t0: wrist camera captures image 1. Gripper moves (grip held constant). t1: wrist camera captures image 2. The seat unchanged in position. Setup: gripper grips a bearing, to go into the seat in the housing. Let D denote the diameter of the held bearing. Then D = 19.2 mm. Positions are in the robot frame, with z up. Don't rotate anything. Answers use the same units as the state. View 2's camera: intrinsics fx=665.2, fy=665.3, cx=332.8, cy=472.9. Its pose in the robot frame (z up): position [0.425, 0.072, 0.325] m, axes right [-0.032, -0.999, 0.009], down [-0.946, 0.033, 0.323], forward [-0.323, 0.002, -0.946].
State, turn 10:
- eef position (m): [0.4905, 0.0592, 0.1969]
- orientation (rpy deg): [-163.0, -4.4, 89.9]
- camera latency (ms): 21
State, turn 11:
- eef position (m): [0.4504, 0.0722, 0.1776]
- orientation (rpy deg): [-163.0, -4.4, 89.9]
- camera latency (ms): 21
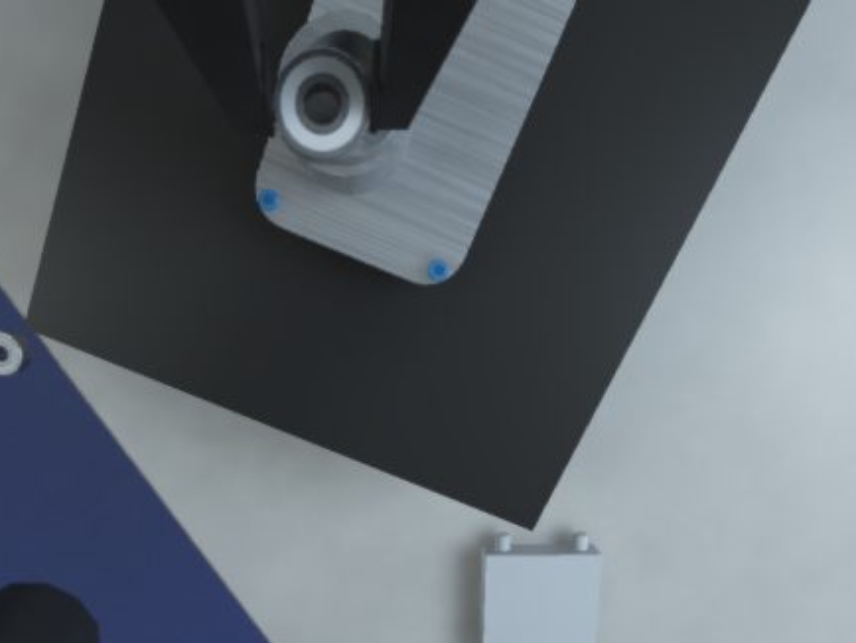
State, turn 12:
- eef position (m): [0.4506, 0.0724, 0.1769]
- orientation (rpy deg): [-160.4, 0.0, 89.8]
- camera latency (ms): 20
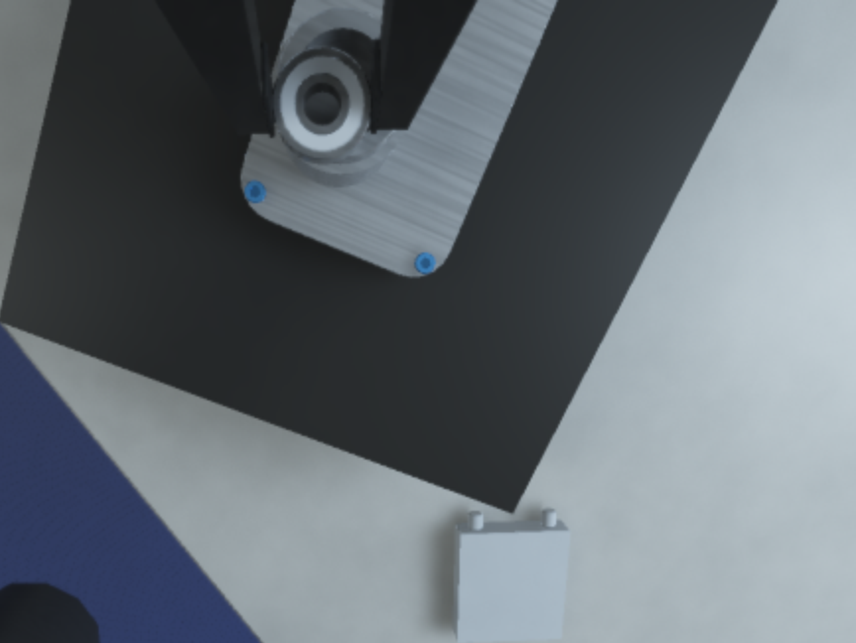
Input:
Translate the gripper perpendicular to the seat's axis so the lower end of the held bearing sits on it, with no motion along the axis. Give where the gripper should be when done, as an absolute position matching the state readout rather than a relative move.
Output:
[0.4554, 0.0681, 0.1769]

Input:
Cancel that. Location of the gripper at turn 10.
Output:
[0.4905, 0.0592, 0.1969]
